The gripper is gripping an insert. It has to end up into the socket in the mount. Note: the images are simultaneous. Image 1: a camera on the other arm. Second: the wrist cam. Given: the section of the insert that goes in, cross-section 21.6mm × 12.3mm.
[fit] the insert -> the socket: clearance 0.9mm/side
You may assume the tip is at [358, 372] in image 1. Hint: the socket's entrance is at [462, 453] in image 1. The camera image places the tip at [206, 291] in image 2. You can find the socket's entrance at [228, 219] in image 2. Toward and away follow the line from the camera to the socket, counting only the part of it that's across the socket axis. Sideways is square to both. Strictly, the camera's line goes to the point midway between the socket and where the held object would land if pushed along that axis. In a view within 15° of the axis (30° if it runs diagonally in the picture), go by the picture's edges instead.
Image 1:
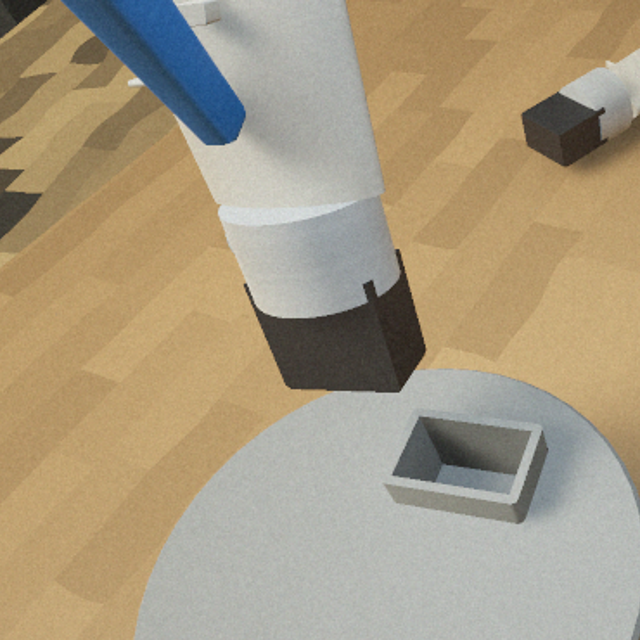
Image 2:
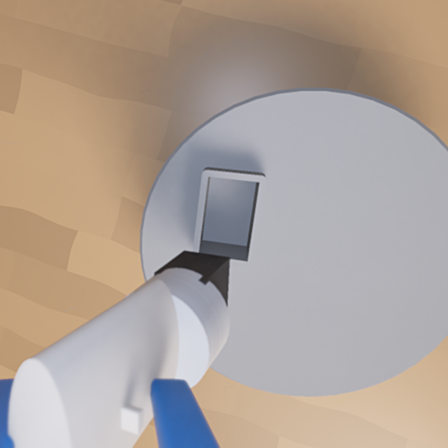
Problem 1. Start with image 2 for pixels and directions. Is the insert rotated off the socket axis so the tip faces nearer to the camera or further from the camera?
Nearer
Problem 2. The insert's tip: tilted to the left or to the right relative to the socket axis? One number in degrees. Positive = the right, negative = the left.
15
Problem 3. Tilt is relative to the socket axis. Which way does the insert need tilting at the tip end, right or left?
Left
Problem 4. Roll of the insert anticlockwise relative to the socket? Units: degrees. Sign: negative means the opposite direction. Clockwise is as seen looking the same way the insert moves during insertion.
5
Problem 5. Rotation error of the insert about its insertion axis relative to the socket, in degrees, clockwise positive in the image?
-5
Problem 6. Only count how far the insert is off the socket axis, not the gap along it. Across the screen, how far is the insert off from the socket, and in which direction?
3.2 mm to the left
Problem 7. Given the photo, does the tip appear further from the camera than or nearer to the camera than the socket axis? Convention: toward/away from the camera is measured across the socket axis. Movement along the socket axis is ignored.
Further
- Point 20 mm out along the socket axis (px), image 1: [431, 384]
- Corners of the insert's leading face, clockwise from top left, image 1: [322, 353], [424, 355], [399, 393], [291, 389]
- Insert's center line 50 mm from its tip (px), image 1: [252, 60]
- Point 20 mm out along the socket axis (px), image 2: [226, 236]
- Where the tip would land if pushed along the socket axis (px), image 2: [209, 271]
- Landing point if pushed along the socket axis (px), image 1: [390, 428]
